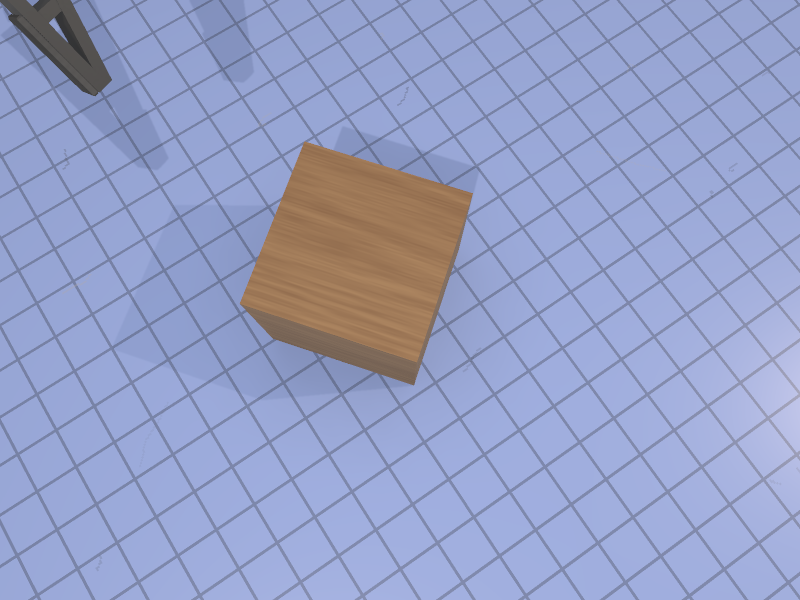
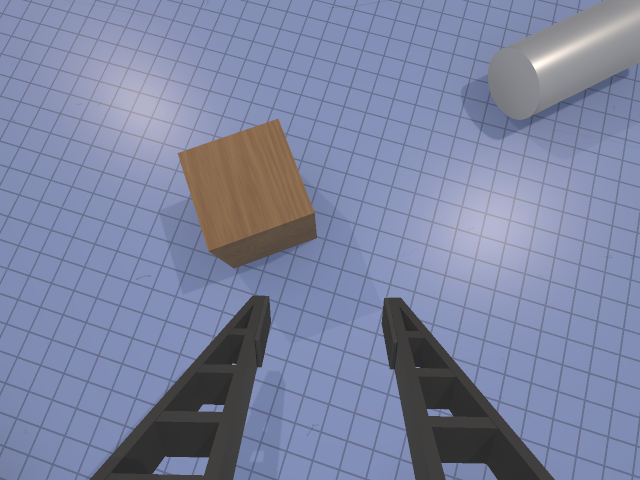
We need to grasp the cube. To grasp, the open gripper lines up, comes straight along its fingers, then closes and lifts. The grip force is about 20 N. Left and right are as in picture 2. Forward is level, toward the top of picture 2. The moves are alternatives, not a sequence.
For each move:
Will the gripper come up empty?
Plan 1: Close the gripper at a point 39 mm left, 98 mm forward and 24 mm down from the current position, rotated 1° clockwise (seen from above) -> Yes.
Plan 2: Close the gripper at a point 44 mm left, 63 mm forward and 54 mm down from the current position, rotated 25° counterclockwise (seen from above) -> Yes.
